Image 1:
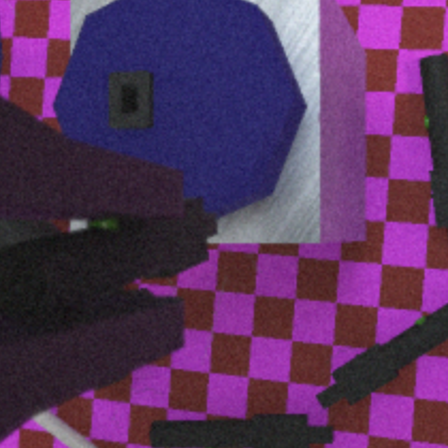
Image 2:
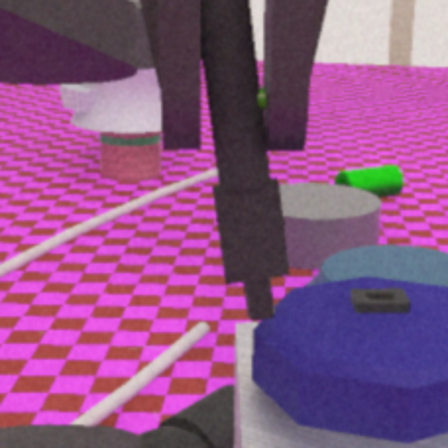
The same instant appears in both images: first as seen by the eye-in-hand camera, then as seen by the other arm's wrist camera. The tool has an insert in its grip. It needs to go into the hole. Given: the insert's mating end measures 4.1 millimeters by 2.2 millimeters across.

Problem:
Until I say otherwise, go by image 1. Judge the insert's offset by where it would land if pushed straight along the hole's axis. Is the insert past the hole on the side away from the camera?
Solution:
No
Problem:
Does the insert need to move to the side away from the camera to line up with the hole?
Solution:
Yes
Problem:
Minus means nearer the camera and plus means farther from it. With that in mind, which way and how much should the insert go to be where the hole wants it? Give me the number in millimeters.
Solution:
+19.6 mm
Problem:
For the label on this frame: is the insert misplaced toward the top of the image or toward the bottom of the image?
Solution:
Bottom
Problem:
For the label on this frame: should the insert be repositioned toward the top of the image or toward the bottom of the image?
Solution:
Top
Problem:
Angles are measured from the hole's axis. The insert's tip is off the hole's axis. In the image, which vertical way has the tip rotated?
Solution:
Up
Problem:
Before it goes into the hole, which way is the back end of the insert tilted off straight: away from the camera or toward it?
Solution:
The back end is tilted 2° toward the camera.
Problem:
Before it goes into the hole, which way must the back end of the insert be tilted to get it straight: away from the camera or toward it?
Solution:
The back end must be tilted 2° away from the camera.
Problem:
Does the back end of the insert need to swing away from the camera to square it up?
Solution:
Yes
